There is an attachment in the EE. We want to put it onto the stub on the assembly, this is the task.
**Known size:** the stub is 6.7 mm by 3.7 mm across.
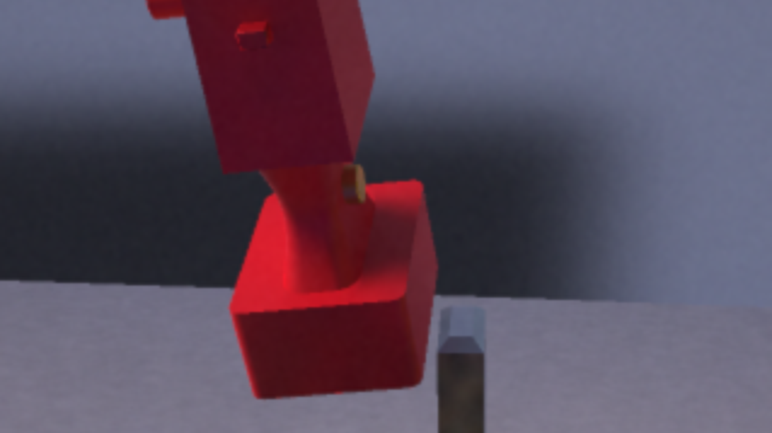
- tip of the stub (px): (461, 320)
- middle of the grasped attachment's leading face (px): (350, 329)
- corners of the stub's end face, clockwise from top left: (451, 305), (474, 305), (472, 336), (449, 336)
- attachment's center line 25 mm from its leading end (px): (284, 41)
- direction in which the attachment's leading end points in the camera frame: [0.13, 0.87, 0.48]
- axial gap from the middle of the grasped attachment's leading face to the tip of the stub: 2 mm
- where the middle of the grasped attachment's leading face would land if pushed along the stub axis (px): (351, 349)
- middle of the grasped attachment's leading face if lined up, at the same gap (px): (461, 301)
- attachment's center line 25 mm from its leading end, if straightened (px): (338, 22)
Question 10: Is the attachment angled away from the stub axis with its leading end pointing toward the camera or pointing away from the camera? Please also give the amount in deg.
away, 6 deg
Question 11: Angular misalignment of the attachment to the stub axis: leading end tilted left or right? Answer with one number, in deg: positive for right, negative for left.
8
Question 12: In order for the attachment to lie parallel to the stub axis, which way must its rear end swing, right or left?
right
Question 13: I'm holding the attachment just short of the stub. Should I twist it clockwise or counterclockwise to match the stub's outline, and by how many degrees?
Counterclockwise, 2 degrees.
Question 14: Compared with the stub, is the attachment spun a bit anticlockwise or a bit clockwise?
clockwise
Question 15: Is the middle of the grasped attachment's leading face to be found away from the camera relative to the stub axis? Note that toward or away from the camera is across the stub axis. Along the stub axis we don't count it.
no
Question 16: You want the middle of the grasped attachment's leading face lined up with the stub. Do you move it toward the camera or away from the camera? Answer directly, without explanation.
away
